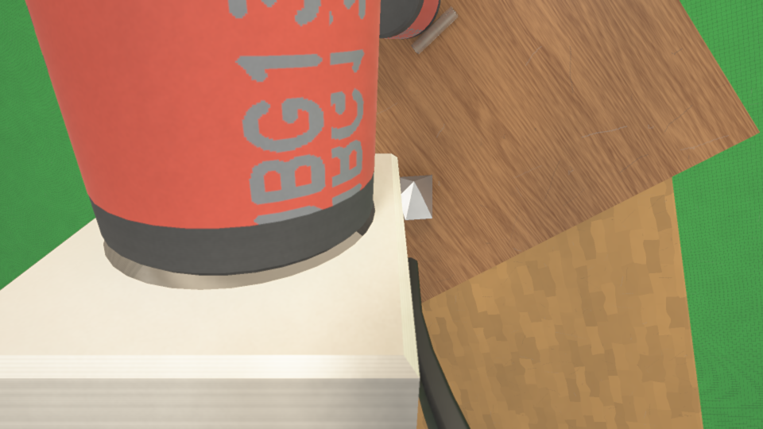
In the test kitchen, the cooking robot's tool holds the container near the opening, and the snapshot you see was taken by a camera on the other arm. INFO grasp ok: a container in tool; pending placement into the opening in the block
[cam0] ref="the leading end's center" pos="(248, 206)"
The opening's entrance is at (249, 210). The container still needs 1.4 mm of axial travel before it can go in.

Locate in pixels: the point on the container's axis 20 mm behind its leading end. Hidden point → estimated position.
(239, 130)
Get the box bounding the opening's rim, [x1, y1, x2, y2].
[104, 166, 374, 288]
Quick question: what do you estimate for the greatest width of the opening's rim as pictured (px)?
274
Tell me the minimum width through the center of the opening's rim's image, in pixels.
117
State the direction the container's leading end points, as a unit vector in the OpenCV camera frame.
[-0.04, 0.88, 0.47]
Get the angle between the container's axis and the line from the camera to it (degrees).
64
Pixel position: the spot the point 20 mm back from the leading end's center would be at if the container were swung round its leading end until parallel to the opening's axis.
(236, 130)
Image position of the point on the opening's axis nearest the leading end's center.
(249, 206)
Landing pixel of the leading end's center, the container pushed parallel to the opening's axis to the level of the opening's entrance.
(249, 210)
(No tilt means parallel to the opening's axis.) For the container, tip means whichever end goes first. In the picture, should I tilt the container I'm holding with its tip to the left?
No
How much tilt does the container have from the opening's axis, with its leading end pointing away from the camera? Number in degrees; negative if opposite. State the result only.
1
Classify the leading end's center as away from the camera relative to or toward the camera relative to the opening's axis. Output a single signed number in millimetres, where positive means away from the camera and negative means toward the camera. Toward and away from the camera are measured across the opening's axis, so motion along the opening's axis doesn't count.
0.0
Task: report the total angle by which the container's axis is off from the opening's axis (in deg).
2
